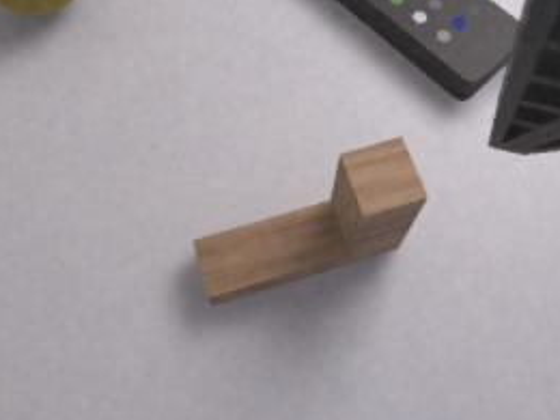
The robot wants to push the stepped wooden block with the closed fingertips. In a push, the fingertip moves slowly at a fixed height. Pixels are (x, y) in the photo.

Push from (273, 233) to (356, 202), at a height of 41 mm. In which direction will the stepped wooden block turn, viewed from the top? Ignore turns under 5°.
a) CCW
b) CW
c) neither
c
